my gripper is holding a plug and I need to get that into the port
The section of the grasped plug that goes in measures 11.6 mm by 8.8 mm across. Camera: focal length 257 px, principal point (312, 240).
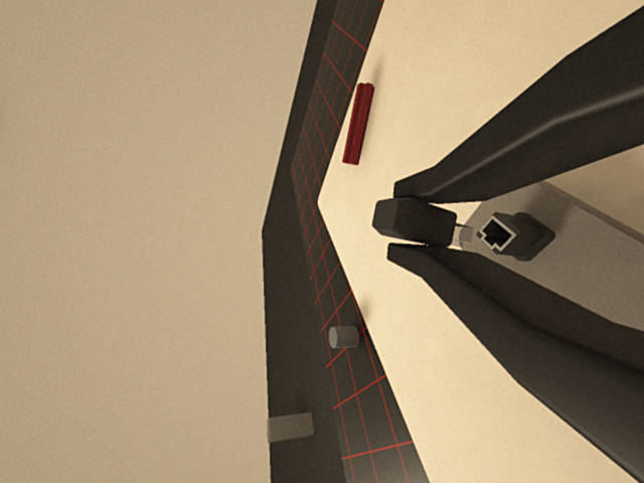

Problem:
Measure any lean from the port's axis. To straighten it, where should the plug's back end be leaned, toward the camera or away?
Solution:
It should be leaned away from the camera.
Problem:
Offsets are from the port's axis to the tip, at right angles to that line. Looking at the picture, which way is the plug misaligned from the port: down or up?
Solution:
Down
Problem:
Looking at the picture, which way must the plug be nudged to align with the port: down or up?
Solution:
Up
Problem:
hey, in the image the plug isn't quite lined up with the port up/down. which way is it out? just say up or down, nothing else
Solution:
down
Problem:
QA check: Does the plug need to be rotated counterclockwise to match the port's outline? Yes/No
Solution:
No
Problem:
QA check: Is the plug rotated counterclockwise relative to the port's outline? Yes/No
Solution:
Yes
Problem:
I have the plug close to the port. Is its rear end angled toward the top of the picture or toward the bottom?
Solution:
Top
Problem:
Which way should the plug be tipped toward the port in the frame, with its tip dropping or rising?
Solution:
rising
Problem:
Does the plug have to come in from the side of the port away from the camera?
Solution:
Yes
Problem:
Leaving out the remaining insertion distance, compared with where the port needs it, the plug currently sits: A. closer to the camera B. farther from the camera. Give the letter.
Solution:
B
